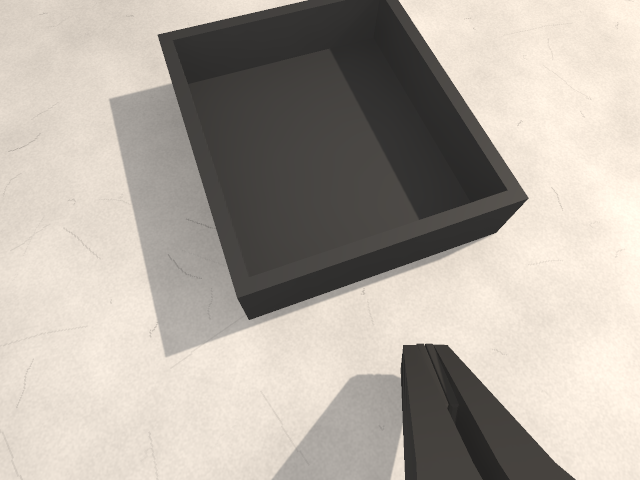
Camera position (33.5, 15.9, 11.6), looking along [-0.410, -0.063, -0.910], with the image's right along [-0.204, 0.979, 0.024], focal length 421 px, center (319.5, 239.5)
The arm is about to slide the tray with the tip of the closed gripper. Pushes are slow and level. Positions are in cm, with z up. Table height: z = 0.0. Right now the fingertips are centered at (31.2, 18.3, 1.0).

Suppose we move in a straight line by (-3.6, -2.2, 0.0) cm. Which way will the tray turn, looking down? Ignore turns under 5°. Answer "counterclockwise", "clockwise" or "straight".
straight

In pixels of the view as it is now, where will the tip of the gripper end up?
(360, 213)

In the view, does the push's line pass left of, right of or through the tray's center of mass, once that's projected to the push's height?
Through it

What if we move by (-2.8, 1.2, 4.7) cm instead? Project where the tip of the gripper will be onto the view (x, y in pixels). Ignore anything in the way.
(574, 158)

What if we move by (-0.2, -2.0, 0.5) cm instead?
(348, 325)
